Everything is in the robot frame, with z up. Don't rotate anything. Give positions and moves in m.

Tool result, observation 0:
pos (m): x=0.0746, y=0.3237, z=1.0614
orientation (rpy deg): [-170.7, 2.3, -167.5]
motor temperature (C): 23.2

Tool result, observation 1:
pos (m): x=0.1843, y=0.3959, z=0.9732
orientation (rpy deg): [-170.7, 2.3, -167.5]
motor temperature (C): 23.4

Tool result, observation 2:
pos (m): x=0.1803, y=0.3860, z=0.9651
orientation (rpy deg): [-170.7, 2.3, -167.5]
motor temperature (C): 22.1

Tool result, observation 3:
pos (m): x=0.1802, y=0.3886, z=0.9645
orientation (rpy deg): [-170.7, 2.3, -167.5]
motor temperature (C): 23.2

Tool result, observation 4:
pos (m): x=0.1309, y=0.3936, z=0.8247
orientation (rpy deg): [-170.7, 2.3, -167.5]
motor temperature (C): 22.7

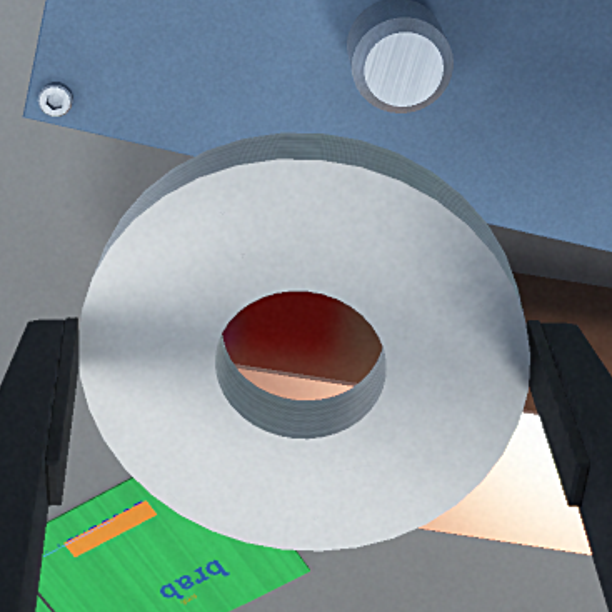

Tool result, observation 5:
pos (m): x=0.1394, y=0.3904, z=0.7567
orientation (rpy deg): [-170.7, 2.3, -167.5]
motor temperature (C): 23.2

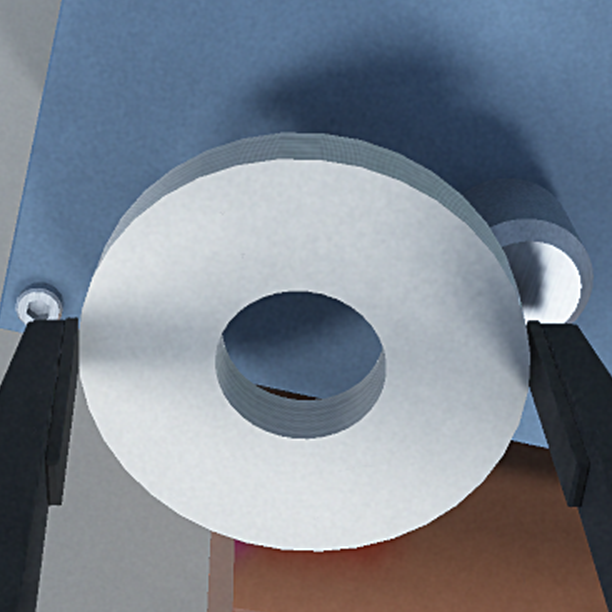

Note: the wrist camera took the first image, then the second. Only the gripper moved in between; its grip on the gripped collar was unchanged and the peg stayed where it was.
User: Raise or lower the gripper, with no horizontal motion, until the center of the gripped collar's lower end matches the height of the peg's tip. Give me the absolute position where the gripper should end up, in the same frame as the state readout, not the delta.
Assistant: x=0.1394, y=0.3904, z=0.7547
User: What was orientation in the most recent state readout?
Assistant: [-170.7, 2.3, -167.5]
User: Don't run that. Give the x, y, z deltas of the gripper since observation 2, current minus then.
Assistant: x=-0.0409, y=0.0044, z=-0.2084
